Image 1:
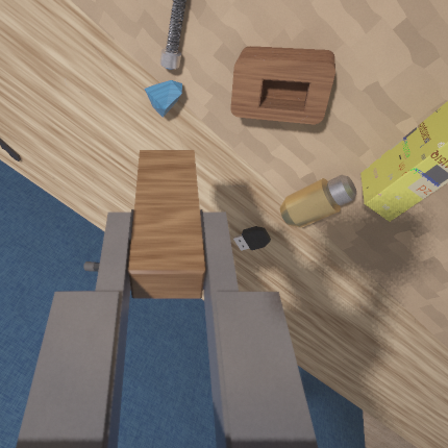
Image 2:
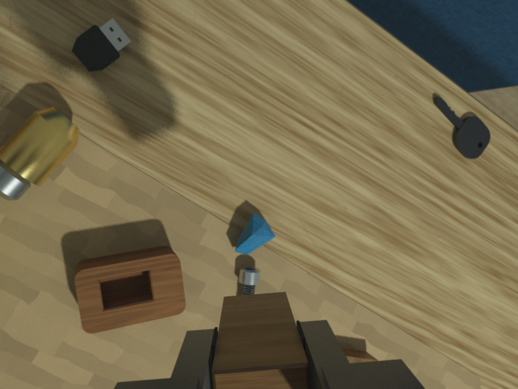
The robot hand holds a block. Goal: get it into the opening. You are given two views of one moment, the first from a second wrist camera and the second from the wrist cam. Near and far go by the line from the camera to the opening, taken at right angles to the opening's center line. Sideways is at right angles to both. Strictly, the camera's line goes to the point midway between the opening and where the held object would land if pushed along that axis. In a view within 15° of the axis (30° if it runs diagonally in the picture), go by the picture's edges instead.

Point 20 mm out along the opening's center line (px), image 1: (280, 111)
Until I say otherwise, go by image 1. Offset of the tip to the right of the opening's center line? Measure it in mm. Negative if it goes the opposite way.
-41
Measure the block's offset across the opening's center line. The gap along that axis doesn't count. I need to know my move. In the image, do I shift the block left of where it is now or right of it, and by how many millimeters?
Right of it, 41 mm
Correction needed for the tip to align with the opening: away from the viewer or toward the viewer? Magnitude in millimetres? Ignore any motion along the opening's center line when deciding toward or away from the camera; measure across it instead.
Toward, 17 mm
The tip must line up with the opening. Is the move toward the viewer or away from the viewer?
Toward
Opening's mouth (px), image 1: (283, 96)
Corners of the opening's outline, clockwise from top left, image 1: (262, 80), (309, 83), (303, 112), (259, 108)
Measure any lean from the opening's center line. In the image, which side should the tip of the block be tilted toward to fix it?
Right
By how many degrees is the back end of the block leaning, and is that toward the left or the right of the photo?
18°, toward the right.
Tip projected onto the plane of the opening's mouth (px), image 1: (206, 97)
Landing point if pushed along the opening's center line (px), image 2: (209, 265)
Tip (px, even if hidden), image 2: (256, 312)
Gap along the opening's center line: 77 mm
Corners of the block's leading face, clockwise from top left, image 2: (226, 297), (283, 293), (286, 326), (228, 331)
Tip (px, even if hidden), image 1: (166, 163)
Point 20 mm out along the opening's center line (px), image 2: (129, 301)
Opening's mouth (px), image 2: (126, 290)
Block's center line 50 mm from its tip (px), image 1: (166, 245)
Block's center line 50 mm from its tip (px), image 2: (260, 366)
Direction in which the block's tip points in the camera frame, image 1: [0.00, -0.72, 0.69]
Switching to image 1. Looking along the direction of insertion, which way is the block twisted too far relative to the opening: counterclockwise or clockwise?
clockwise
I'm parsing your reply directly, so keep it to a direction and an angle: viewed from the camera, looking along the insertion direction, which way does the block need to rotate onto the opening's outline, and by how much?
counterclockwise 3°
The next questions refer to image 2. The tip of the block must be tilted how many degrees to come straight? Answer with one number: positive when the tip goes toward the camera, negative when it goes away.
+11°
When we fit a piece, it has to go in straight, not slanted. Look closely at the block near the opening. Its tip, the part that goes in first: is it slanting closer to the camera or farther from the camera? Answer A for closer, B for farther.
B
